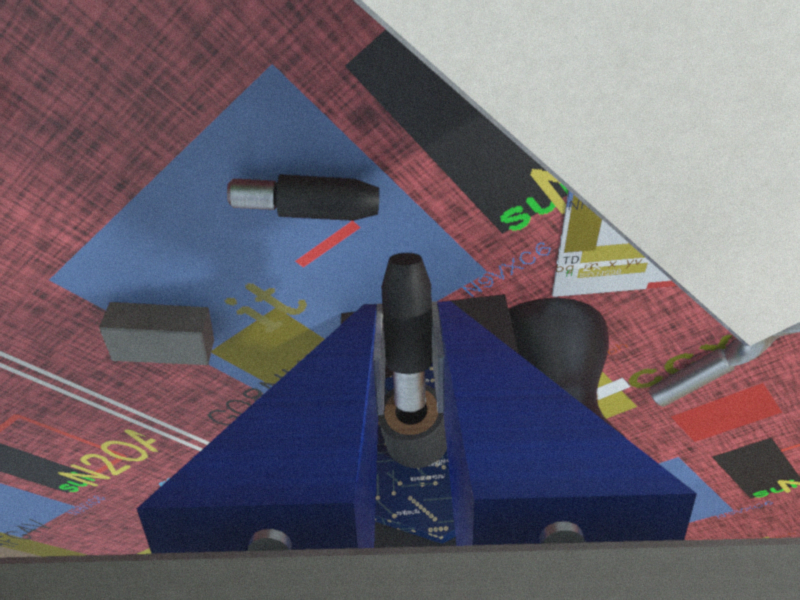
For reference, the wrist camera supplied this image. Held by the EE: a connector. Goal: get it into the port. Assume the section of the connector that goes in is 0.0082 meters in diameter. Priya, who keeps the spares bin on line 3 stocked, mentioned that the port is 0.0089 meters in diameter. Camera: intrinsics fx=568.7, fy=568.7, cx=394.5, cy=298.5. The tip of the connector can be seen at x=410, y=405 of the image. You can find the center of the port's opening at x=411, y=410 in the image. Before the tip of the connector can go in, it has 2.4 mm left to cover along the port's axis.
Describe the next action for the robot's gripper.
Swing the connector's tail end 9° left and 20° closer to the camera, pivoting on its leading end. Then push it straight in.
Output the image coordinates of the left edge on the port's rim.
x=395, y=414
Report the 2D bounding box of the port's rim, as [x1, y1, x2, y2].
[395, 396, 427, 425]
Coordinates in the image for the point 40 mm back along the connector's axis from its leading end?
x=405, y=267
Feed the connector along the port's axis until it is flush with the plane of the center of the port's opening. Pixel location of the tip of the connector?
x=411, y=410
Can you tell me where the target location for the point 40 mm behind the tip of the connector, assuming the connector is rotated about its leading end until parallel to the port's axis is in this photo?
x=388, y=305
